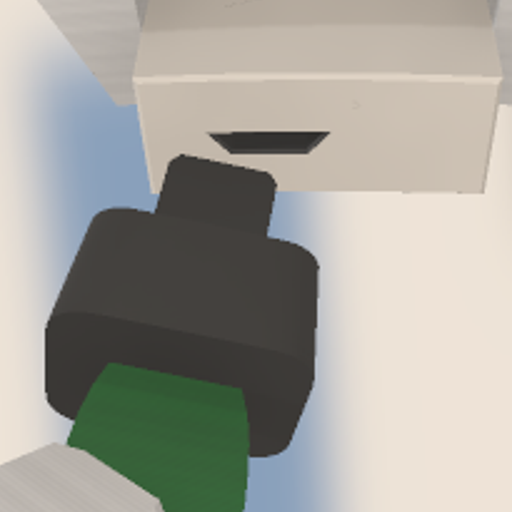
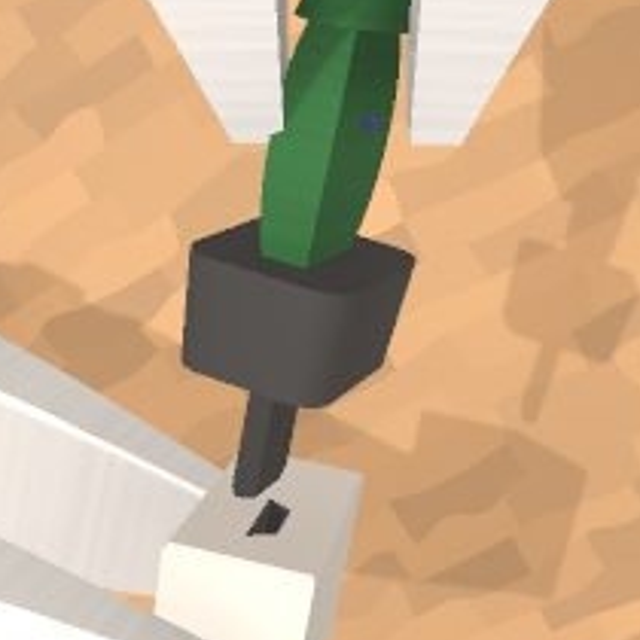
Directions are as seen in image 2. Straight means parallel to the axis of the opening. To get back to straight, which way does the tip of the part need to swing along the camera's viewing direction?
Toward the camera
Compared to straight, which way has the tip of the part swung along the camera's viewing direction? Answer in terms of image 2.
Away from the camera
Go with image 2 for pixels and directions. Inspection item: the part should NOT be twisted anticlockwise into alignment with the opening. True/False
False
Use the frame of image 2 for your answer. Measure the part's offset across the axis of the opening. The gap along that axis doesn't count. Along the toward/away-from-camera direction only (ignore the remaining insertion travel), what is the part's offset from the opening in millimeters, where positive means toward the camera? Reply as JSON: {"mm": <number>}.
{"mm": 5}
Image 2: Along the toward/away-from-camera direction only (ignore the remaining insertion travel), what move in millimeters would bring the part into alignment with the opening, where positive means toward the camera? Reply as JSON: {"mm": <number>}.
{"mm": -5}
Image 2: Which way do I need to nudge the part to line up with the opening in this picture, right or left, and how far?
Right, 2 mm
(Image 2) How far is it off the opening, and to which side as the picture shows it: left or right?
2 mm to the left
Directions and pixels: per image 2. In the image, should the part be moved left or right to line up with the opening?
Right
